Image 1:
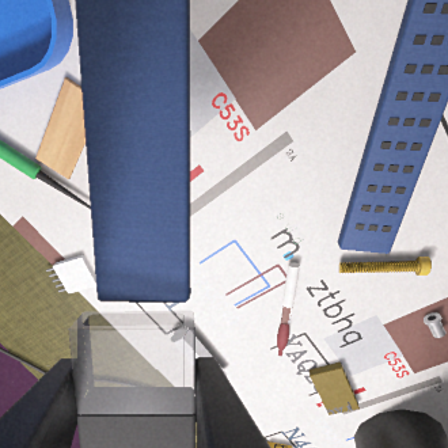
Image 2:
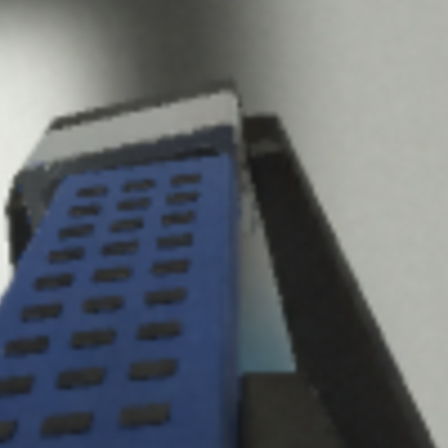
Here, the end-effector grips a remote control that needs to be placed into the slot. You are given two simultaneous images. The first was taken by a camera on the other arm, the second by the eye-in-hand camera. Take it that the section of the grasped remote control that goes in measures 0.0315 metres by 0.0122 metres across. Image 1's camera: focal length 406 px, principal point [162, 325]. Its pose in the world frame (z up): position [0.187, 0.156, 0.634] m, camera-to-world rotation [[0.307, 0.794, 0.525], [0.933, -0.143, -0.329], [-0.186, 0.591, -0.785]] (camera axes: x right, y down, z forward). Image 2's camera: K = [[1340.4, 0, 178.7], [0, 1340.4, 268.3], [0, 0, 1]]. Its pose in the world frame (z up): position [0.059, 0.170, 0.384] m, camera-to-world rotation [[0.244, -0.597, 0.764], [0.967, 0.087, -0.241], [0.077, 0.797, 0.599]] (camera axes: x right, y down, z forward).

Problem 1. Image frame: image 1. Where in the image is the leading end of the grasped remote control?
[145, 298]
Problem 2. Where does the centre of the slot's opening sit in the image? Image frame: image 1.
[134, 319]
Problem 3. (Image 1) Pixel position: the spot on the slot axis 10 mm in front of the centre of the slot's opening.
[133, 291]
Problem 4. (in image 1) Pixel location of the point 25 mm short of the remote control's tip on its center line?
[142, 225]
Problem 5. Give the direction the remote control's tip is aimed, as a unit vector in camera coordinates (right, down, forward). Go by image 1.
[0.02, 0.95, 0.30]
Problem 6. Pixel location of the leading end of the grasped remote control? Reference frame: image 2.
[151, 196]
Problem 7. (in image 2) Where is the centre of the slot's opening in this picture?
[137, 202]
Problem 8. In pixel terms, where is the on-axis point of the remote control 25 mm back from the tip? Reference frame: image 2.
[141, 235]
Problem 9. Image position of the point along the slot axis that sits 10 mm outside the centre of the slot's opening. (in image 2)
[133, 216]
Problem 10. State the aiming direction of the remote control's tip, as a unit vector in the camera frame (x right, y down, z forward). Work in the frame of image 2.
[0.05, -0.31, 0.95]
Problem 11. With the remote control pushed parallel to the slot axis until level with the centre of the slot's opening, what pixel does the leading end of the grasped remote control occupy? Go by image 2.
[153, 187]
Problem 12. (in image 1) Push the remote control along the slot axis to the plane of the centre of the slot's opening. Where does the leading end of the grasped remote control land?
[145, 317]
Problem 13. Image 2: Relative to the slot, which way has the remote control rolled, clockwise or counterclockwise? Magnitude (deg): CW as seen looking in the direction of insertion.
5 degrees clockwise
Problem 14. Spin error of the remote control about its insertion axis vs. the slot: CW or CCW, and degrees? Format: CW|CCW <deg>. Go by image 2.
CW 5
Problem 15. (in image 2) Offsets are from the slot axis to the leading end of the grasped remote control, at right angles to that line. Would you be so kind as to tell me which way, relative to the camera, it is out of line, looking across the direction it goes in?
Toward the camera
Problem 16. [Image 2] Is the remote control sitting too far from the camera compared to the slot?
No
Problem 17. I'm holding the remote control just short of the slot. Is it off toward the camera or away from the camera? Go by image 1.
It's off away from the camera.
